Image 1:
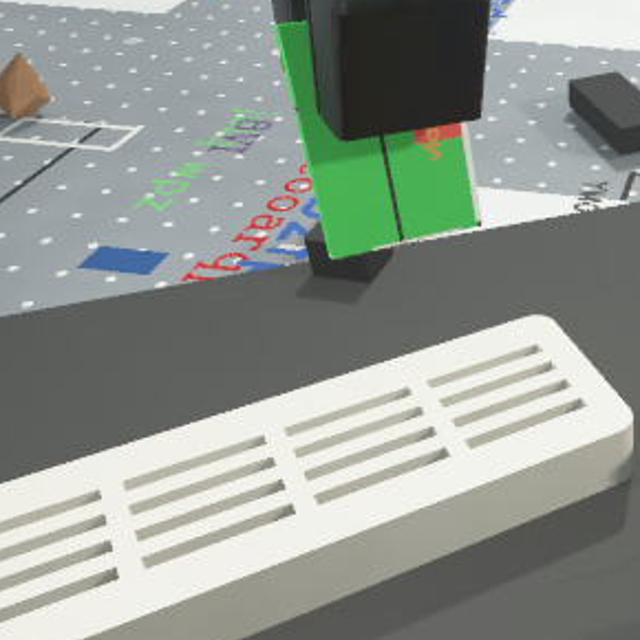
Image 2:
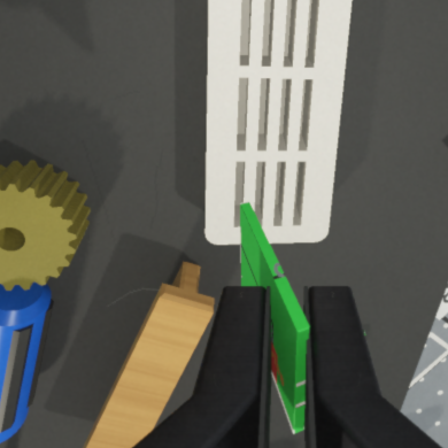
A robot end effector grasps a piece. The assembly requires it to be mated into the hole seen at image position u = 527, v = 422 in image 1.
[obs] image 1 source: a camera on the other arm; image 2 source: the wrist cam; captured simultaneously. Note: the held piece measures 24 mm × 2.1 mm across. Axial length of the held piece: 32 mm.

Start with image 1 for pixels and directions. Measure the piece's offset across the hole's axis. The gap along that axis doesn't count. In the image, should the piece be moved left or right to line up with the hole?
Right
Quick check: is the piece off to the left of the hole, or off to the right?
It's off to the left.
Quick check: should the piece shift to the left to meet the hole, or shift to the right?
It should shift to the right.
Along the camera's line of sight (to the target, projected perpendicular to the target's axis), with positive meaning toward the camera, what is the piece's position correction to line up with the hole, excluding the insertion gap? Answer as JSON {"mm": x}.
{"mm": -5.0}
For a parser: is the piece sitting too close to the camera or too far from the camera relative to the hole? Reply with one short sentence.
It is too close to the camera.
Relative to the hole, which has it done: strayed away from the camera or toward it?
toward
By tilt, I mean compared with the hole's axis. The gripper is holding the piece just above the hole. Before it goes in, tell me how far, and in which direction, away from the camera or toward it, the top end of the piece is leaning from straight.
15 degrees, away from the camera
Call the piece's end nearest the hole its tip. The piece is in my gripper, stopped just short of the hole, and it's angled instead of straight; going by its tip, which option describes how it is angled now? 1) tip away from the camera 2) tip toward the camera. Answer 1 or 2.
2
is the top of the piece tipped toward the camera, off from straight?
no
